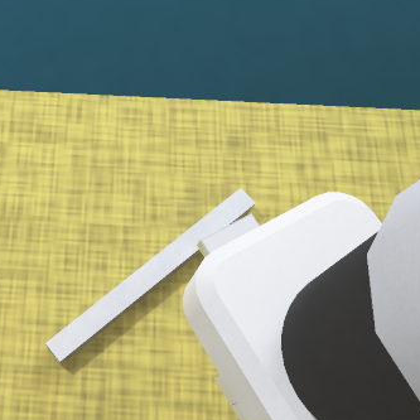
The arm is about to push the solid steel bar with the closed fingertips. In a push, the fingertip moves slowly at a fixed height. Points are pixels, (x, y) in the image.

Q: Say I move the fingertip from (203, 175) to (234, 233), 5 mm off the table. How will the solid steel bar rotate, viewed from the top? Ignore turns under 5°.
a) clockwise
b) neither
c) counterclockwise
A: a
